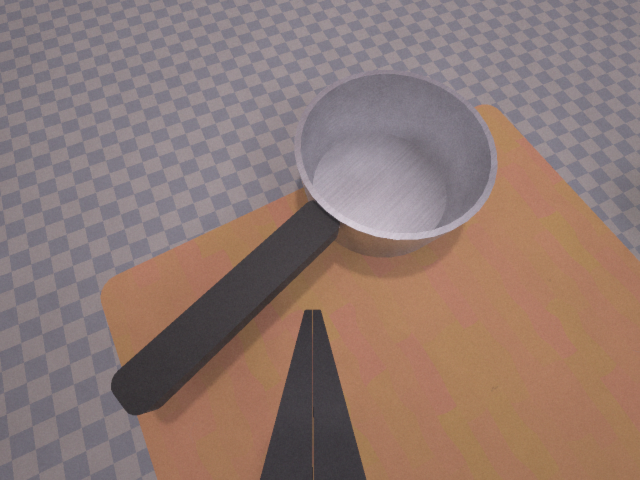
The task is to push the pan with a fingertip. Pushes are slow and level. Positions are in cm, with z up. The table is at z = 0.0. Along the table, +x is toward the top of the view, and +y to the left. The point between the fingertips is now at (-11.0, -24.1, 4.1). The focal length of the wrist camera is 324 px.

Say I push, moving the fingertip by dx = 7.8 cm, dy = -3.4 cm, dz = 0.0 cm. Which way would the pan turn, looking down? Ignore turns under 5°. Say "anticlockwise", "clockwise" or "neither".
neither

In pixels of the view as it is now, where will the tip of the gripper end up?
(372, 175)

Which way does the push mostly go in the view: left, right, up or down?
up

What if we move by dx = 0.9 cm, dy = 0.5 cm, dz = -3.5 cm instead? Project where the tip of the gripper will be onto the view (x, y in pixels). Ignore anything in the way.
(304, 306)

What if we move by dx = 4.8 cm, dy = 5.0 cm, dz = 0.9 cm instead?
(214, 214)

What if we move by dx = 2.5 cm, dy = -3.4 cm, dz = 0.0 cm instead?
(380, 265)

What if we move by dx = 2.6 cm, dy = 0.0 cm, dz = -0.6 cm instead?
(313, 265)

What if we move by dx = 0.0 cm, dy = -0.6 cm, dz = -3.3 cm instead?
(323, 322)

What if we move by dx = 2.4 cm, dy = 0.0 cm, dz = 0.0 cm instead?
(313, 265)
